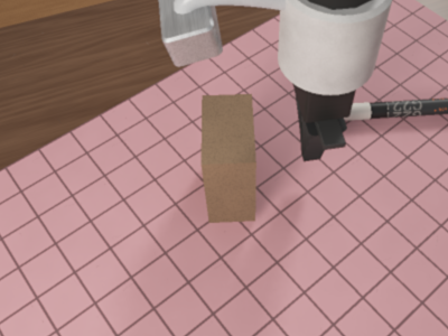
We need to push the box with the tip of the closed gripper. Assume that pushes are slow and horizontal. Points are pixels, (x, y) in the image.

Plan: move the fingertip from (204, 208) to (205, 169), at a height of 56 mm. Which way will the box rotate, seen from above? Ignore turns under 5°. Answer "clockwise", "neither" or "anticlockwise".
clockwise
